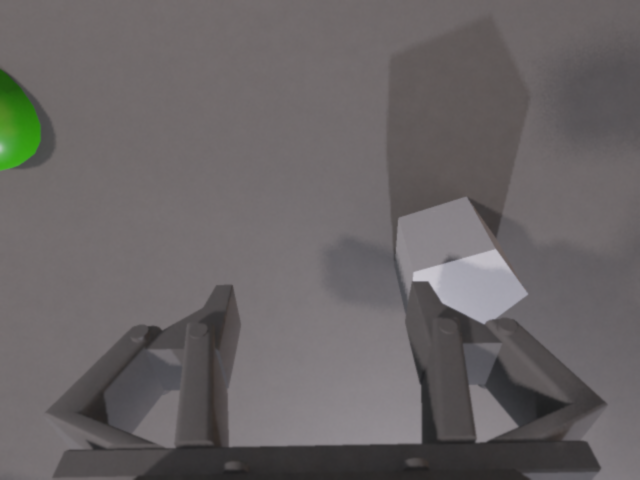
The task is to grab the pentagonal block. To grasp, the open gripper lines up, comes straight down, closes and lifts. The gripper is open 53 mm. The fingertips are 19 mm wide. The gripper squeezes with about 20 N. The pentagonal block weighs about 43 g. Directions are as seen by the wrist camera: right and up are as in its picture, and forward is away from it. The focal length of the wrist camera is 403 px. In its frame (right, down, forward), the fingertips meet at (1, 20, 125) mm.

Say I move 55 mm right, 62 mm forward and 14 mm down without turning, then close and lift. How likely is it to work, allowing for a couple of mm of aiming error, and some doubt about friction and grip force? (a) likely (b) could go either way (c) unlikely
c

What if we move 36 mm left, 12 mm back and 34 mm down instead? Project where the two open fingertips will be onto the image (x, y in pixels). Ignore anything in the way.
(99, 434) and (287, 431)

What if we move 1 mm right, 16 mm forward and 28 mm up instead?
(249, 218) and (400, 215)

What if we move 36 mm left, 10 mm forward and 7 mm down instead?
(136, 321) and (293, 318)

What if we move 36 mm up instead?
(237, 188) and (408, 185)

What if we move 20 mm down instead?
(237, 369) and (408, 365)

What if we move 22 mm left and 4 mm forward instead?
(172, 304) and (337, 301)

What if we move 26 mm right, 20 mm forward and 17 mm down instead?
(321, 344) and (468, 341)

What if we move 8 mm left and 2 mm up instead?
(212, 298) and (383, 294)
